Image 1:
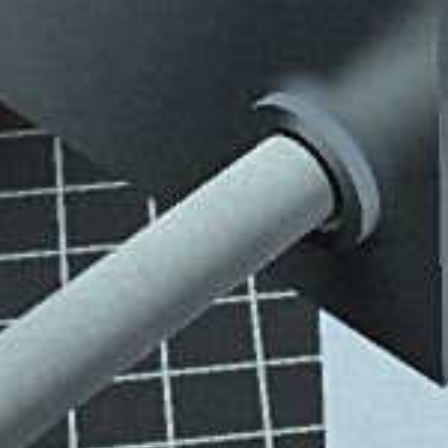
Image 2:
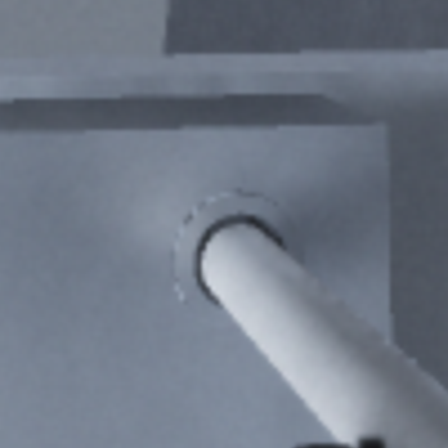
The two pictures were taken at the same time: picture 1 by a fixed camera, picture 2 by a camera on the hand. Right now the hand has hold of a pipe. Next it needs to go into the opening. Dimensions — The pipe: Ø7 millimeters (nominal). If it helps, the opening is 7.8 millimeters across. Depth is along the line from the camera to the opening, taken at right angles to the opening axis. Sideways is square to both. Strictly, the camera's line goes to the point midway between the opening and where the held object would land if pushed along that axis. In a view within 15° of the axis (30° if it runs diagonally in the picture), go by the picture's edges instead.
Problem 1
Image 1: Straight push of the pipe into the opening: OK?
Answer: Yes. It's lined up and straight, so guide it straight in.
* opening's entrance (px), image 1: (300,178)
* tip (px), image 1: (297,178)
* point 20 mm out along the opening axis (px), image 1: (93,331)
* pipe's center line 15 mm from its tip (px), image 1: (144,291)
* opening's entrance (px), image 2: (240,262)
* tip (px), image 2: (239,263)
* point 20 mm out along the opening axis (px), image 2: (275,298)
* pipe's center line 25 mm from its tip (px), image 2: (285,309)
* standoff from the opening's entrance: 0 mm
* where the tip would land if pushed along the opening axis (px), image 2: (239,263)
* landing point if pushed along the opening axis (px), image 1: (299,177)
